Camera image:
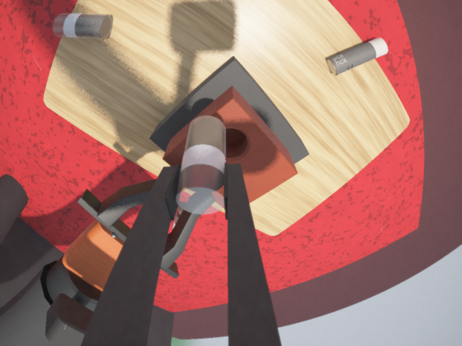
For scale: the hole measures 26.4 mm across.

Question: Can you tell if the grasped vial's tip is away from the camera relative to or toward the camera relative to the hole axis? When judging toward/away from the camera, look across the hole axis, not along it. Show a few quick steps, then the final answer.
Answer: Leading end at [207, 129], hole at [230, 144]
Gap along the axis ≈ 12.0 mm
Pushed straight in, it lands at [208, 122]
Its miss has a component of 21.1 px toward the camera
Scale that way ≈ 1.2 px/mm
Offset = 21.1 / 1.2 = 17.6 mm
=> Toward
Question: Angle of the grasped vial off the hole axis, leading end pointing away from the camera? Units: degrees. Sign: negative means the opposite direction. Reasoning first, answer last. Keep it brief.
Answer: Leading end at [207, 129]
50 mm back along its center line: [201, 189]
If it were straight, that would be at [199, 175]
The difference has a component of 15.9 px away from the camera
At about 1.52 px/mm, that's 15.9 / 1.52 = 10.5 mm
Its tail end leans asin(10.5 / 50) = 12° that way, so its leading end points toward the camera
=> -12
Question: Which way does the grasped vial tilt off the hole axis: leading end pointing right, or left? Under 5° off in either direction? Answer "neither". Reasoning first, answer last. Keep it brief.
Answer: Leading end at [207, 129]
50 mm back along its center line: [201, 189]
If it were straight, that would be at [199, 175]
The difference has a component of 1.9 px right
At about 1.98 px/mm, that's 1.9 / 1.98 = 1.0 mm
Its tail end leans asin(1.0 / 50) = 1° that way, so its leading end points left
=> neither
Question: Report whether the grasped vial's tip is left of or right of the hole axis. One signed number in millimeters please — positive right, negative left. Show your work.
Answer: Leading end at [207, 129], hole at [230, 144]
Gap along the axis ≈ 12.0 mm
Pushed straight in, it lands at [208, 122]
Its miss has a component of 23.5 px left
Scale that way ≈ 1.35 px/mm
Offset = 23.5 / 1.35 = 17.4 mm
=> -17.4
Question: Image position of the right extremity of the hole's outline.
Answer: [247, 146]
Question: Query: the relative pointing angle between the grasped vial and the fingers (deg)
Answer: 15°
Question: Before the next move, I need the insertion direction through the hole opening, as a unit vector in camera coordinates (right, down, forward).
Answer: [-0.02, -0.59, 0.80]
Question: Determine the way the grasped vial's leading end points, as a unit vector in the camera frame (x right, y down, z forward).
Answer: [-0.02, -0.75, 0.66]
